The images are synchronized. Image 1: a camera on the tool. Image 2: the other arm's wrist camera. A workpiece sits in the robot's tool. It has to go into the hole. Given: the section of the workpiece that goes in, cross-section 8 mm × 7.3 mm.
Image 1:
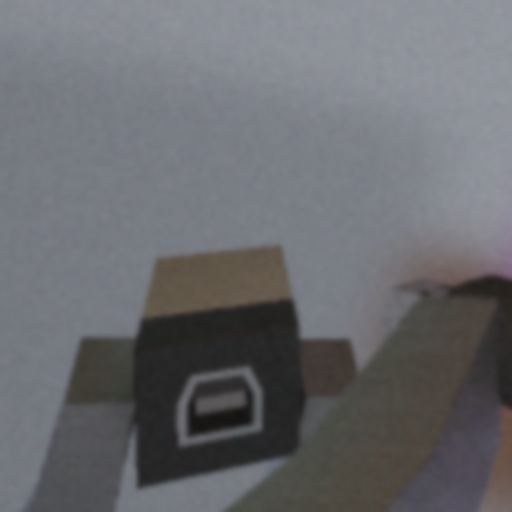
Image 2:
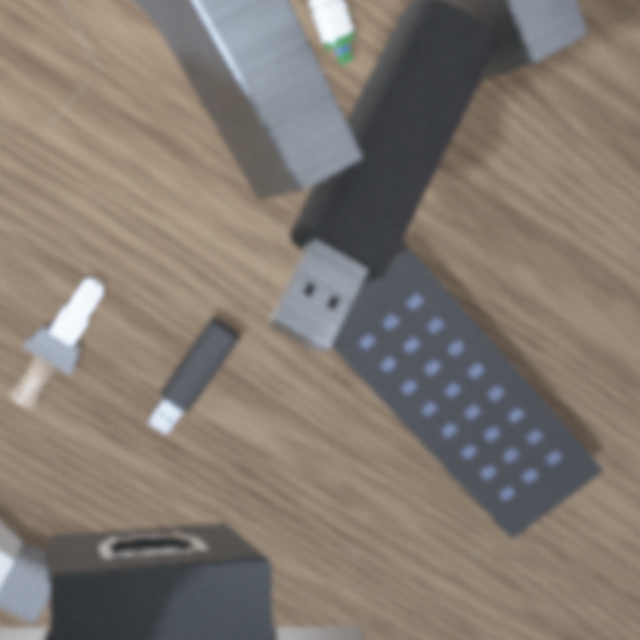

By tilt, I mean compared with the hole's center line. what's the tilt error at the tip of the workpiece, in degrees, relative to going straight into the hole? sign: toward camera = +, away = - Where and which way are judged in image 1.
+6°
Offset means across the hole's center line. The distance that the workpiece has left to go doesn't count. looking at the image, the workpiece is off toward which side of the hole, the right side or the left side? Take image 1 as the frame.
the right side
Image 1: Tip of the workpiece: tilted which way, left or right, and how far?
29° to the left
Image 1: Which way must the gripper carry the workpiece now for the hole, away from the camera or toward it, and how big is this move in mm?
Away from the camera, 13.5 mm.
